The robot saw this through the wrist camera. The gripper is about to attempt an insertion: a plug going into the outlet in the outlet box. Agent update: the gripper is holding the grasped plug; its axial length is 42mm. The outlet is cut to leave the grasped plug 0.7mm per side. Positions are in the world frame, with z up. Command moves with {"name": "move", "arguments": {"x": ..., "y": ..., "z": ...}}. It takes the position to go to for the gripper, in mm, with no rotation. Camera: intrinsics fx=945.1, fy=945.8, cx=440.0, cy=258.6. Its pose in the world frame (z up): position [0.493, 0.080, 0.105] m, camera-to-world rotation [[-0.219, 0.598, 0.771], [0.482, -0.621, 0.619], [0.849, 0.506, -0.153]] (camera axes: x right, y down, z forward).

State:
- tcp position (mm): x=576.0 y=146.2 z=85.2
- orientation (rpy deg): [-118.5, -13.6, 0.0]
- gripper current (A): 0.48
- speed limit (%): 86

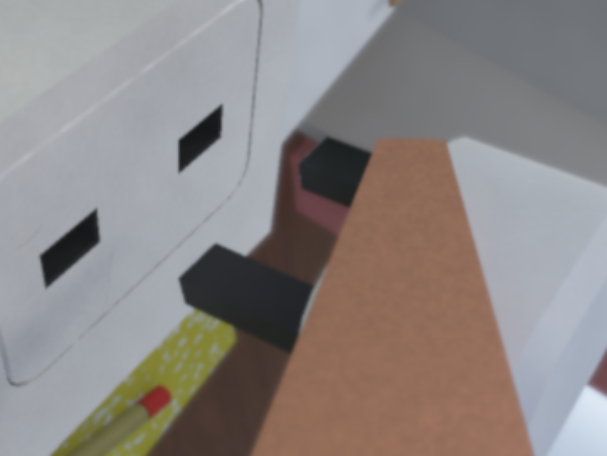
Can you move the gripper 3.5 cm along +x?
{"name": "move", "arguments": {"x": 611.0, "y": 146.2, "z": 85.2}}

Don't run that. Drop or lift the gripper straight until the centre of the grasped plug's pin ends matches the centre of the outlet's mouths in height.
{"name": "move", "arguments": {"x": 576.0, "y": 146.2, "z": 72.9}}
